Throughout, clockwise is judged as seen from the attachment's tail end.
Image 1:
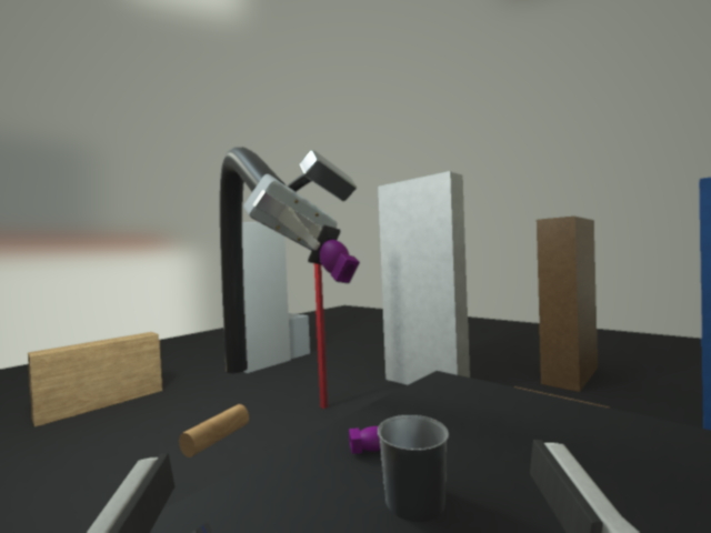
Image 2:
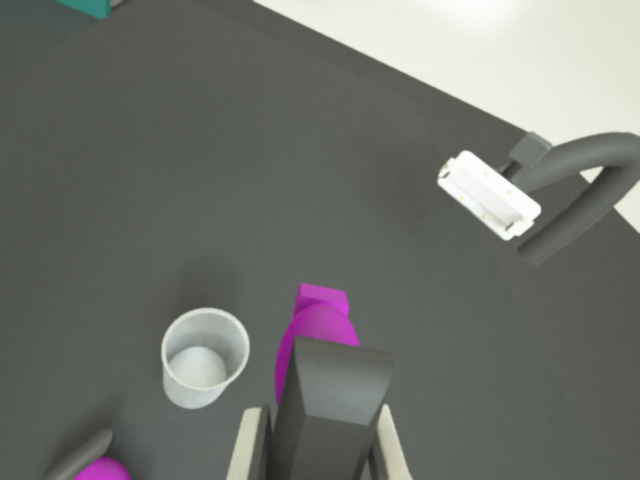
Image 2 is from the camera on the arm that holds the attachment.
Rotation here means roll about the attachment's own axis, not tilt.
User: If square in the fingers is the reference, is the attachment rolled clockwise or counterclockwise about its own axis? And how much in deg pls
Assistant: 14 degrees clockwise
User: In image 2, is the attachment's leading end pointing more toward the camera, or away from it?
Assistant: away
